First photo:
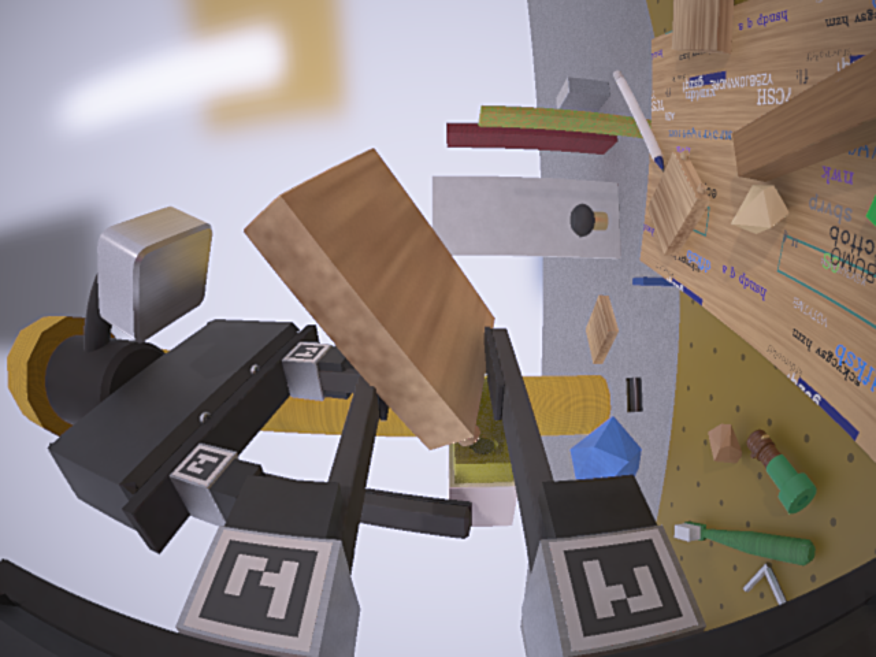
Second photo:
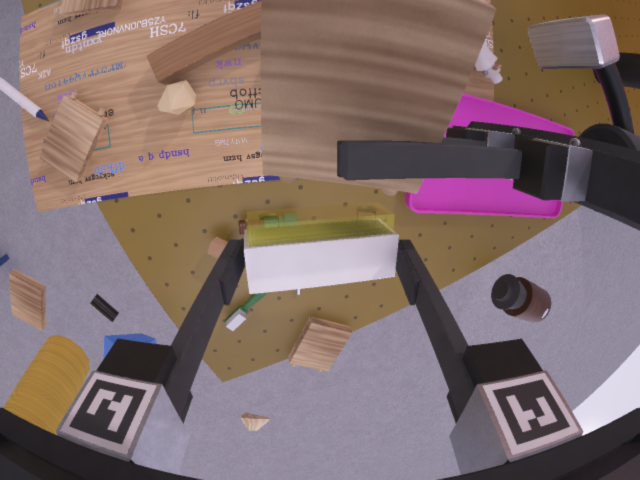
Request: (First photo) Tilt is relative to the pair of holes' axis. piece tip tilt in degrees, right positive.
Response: 34

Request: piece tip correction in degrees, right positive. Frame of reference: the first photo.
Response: -34

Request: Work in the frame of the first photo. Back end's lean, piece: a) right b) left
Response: b

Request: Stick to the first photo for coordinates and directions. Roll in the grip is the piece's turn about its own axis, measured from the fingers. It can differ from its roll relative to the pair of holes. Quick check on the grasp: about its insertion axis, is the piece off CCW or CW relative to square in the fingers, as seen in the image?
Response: CW

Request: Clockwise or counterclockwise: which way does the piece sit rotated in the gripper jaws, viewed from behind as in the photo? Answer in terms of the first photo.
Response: Clockwise

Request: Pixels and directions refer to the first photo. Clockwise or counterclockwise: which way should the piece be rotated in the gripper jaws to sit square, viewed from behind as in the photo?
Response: Counterclockwise

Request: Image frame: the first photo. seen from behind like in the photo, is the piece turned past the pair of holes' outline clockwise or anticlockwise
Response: clockwise

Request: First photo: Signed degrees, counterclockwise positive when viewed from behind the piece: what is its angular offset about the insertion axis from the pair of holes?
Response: -14

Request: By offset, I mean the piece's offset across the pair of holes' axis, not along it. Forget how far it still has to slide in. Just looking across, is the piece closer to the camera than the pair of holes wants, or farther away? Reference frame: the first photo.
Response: closer
